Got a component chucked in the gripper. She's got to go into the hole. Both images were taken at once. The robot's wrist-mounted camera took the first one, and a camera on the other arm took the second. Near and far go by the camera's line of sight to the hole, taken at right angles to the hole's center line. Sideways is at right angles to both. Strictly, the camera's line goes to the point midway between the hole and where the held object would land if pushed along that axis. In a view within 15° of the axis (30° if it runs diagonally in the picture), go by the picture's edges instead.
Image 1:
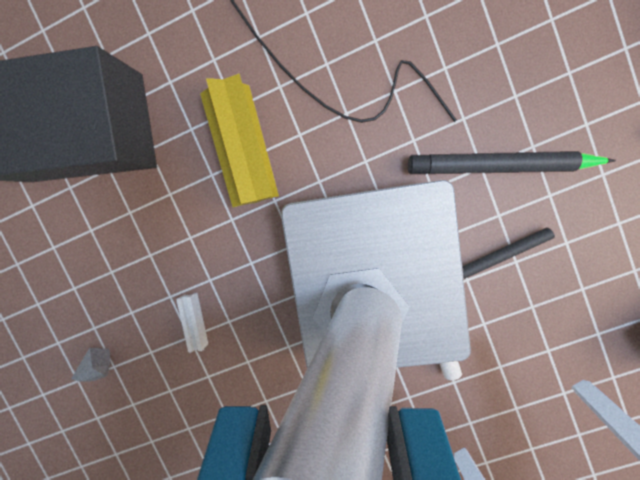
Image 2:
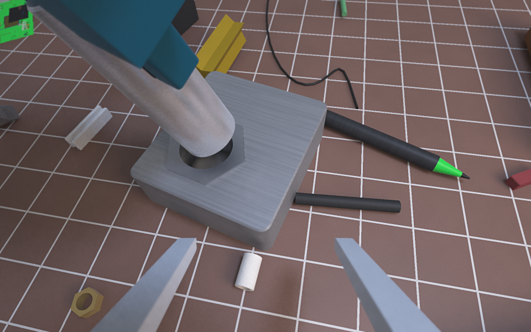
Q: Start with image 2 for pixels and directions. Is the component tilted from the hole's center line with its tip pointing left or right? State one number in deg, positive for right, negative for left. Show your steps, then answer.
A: Tip at (209, 132)
30 mm back along its center line: (178, 98)
If it were straight, that would be at (197, 93)
The difference has a component of 19.8 px left
At about 2.08 px/mm, that's 19.8 / 2.08 = 9.5 mm
Its tail end leans asin(9.5 / 30) = 18° that way, so its tip points right
Final answer: 18

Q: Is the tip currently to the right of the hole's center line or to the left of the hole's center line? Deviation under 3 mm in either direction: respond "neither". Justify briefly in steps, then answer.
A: Tip at (209, 132), hole at (206, 146)
Gap along the axis ≈ 12.3 mm
Pushed straight in, it lands at (213, 145)
Its miss has a component of 7.7 px right
Scale that way ≈ 1.68 px/mm
Offset = 7.7 / 1.68 = 4.6 mm
Final answer: right
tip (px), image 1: (369, 315)
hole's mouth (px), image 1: (360, 312)
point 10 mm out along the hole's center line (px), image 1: (361, 319)
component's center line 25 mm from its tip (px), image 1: (359, 348)
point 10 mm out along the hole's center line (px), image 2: (202, 135)
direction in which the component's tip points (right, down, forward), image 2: [0.37, 0.46, 0.81]
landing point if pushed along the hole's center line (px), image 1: (367, 307)

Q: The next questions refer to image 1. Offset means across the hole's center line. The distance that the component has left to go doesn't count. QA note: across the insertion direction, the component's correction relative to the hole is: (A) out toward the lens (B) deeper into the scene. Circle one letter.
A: B

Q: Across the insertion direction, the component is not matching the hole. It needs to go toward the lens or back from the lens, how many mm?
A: Back from the lens, 2.2 mm.
